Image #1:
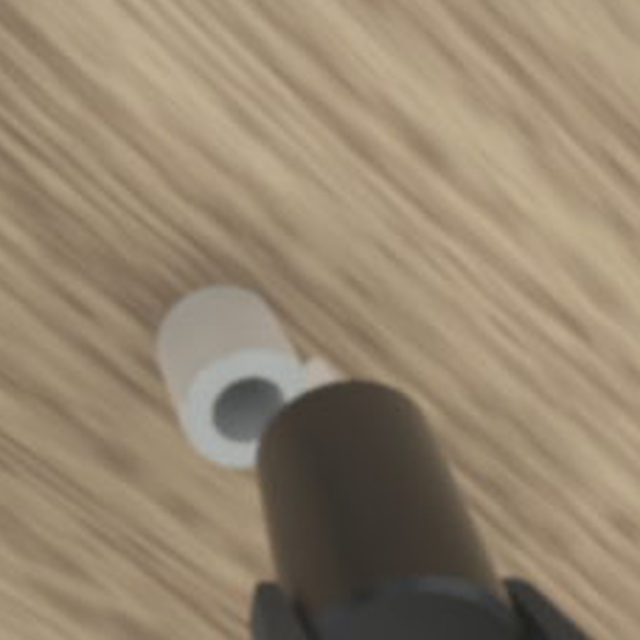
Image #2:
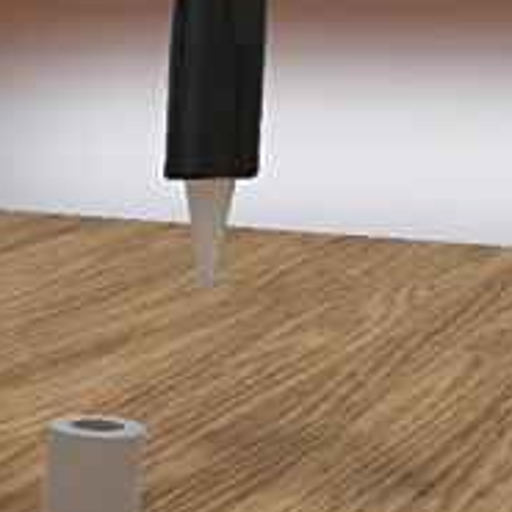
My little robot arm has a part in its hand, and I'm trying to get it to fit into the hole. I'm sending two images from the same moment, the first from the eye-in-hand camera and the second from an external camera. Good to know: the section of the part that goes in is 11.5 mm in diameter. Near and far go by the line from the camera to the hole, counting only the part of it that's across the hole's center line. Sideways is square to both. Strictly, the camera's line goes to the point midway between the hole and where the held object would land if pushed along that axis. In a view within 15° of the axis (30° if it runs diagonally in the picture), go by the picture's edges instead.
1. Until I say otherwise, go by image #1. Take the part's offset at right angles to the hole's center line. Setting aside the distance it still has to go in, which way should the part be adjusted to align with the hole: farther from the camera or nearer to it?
Farther
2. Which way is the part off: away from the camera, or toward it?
toward
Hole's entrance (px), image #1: (248, 410)
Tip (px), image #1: (314, 366)
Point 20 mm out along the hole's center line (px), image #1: (277, 470)
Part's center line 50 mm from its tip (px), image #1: (380, 575)
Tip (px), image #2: (205, 288)
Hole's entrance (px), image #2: (97, 425)
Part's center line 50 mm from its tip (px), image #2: (216, 64)
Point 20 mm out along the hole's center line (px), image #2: (104, 340)
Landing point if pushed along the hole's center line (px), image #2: (191, 422)
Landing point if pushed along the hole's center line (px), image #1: (261, 280)
